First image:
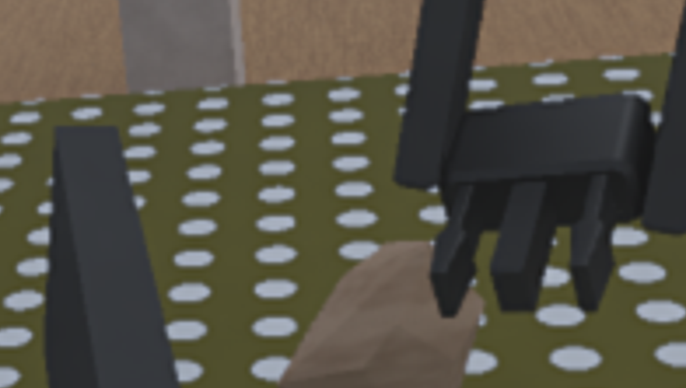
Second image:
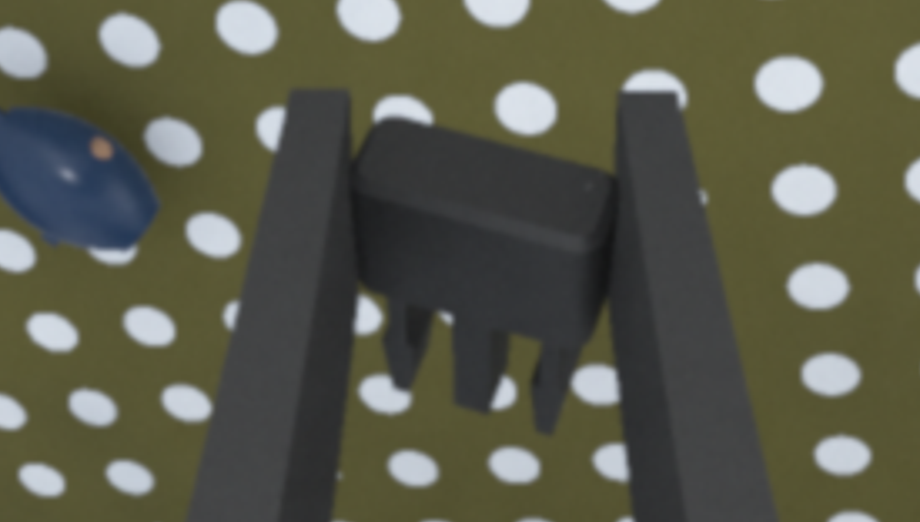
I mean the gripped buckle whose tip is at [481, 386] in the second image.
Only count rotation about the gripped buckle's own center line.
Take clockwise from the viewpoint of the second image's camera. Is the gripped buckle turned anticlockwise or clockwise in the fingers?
Clockwise
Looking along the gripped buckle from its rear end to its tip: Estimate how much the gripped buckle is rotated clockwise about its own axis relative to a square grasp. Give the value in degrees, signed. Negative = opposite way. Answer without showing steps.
19
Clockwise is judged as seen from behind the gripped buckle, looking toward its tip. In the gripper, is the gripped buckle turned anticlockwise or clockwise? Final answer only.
Clockwise
